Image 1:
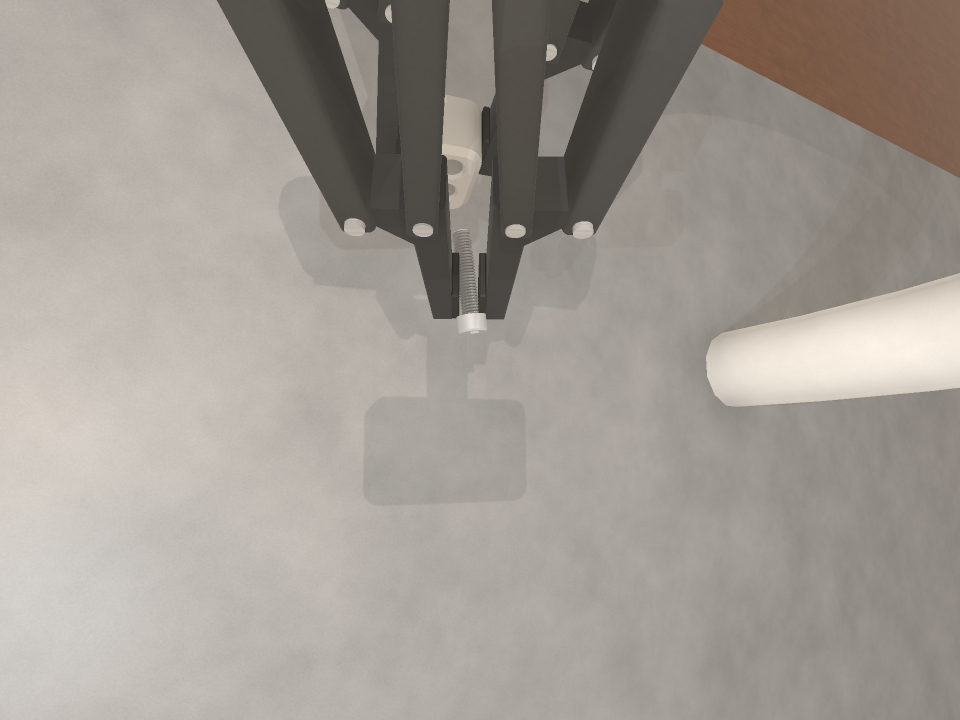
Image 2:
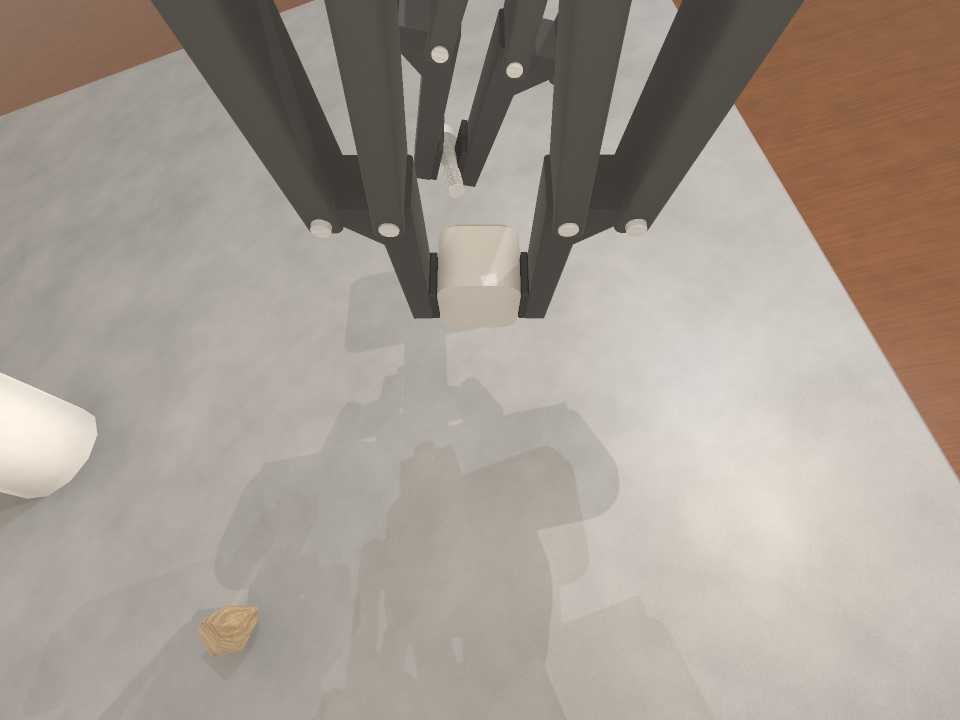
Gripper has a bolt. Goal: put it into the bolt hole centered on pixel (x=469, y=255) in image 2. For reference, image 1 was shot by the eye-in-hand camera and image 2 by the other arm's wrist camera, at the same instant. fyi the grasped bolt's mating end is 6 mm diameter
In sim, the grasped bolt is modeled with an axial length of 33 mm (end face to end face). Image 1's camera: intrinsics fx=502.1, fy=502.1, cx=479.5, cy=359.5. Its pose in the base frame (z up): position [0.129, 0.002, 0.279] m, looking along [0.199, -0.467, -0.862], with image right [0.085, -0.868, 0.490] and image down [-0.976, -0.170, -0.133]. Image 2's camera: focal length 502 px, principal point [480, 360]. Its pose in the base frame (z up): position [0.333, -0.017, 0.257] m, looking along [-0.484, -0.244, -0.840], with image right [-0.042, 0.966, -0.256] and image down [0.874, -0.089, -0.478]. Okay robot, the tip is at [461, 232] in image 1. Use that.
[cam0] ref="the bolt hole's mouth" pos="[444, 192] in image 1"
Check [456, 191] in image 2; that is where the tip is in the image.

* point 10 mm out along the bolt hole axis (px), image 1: [443, 216]
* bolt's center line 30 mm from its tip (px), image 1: [472, 323]
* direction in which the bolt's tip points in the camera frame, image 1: [-0.12, -0.99, 0.08]
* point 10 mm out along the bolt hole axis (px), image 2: [469, 229]
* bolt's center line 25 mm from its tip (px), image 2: [445, 147]
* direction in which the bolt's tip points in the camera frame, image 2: [0.18, 0.83, -0.53]
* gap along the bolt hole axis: 20.3 mm
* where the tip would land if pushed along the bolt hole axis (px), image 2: [455, 243]
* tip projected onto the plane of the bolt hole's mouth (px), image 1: [461, 180]
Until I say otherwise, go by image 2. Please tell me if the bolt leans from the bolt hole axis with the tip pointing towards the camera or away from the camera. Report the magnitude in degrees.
towards, 14°
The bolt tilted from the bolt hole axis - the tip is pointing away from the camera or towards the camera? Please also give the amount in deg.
towards, 14°
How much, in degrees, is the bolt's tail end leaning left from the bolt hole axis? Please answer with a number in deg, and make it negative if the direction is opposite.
10
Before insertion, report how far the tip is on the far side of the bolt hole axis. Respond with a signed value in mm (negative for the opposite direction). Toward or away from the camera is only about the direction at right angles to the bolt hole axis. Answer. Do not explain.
-7.1
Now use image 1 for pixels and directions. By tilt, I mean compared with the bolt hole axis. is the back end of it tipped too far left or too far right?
right
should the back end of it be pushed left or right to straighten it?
left
